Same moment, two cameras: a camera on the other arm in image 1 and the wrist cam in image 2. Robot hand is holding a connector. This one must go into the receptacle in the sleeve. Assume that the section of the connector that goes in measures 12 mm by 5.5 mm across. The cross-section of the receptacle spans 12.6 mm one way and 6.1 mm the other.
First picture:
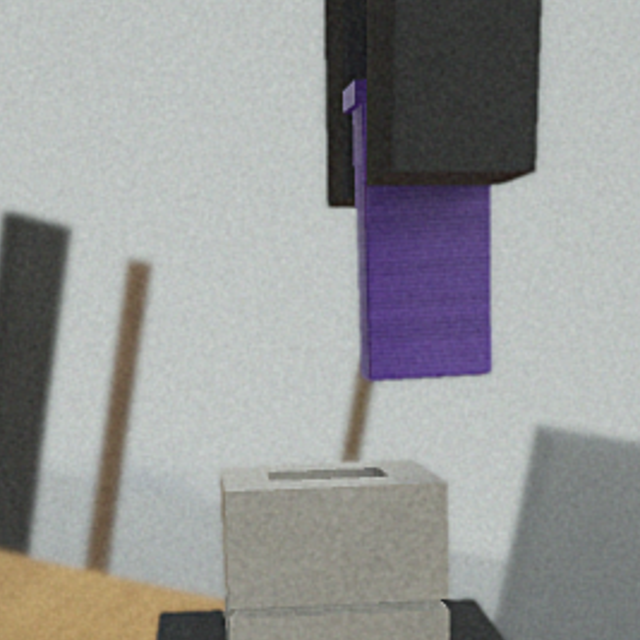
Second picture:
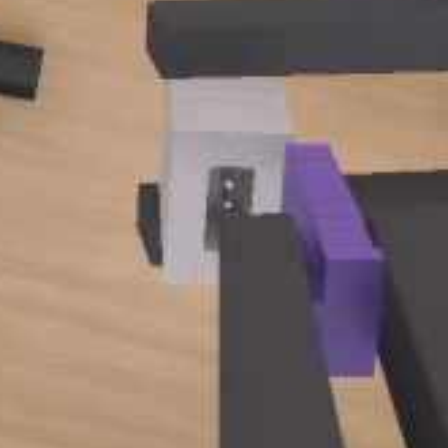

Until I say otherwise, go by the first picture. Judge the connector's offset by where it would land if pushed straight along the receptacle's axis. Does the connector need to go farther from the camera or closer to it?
Farther from the camera, by 6 mm.
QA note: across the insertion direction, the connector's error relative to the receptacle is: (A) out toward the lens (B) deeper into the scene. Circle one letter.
A
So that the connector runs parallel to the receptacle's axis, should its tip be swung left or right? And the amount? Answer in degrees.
Left, 1°
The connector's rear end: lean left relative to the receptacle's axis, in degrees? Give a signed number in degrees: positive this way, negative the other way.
1
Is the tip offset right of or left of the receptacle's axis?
Right
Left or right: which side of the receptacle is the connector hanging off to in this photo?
right
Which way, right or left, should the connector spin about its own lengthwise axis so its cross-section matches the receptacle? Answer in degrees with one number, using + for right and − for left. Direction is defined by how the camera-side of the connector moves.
-1
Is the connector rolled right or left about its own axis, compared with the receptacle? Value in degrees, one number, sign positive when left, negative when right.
-1
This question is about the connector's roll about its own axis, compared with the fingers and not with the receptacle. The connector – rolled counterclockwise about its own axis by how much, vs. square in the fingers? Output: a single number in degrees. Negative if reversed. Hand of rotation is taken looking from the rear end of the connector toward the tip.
-5
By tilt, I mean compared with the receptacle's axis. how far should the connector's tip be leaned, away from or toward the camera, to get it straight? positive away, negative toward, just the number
-2°
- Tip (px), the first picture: [424, 376]
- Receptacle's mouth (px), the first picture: [325, 474]
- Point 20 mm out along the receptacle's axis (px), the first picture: [321, 286]
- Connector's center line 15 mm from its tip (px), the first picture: [422, 221]
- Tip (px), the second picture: [303, 187]
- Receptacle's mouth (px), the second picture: [228, 210]
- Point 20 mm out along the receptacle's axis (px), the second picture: [242, 292]
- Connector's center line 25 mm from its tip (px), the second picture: [345, 303]
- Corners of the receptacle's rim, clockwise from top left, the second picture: [209, 166], [255, 167], [247, 253], [202, 251]
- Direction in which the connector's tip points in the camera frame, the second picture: [-0.09, -0.35, 0.93]
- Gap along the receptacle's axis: 11 mm
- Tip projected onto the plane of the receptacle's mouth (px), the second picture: [291, 150]
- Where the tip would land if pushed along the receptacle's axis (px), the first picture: [425, 482]
